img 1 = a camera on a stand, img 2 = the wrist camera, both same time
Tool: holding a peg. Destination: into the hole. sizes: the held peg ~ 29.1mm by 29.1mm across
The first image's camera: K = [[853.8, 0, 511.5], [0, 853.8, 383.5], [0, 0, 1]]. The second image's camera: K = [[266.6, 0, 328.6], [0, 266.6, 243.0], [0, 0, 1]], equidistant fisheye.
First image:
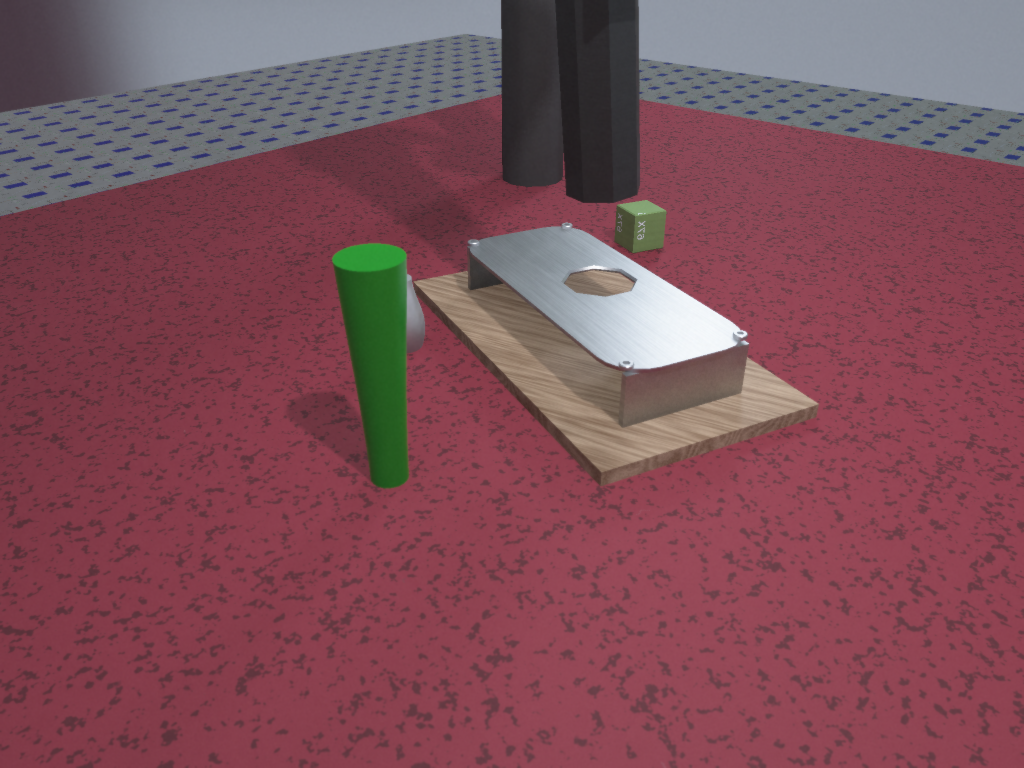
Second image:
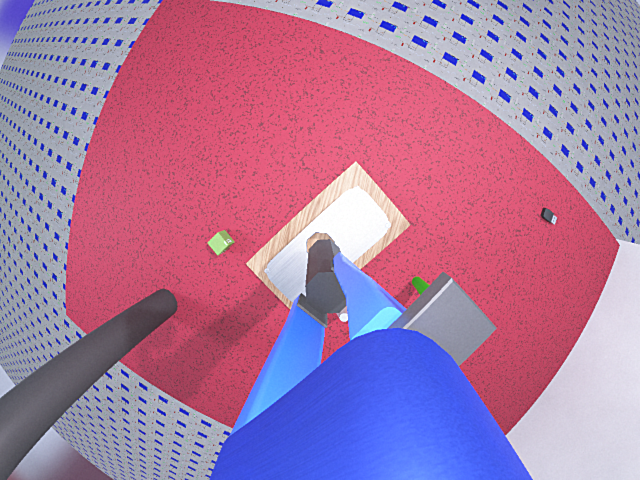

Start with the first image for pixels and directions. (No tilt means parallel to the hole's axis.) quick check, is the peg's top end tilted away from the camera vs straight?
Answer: no
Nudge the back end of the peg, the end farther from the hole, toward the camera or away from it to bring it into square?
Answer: Away from it
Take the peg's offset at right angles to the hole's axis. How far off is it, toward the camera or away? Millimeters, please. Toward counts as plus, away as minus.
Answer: +5.8 mm
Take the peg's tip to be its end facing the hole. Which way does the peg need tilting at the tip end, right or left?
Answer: Left
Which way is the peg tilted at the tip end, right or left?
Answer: Right
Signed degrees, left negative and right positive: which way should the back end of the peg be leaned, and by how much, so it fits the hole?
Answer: +4.7°
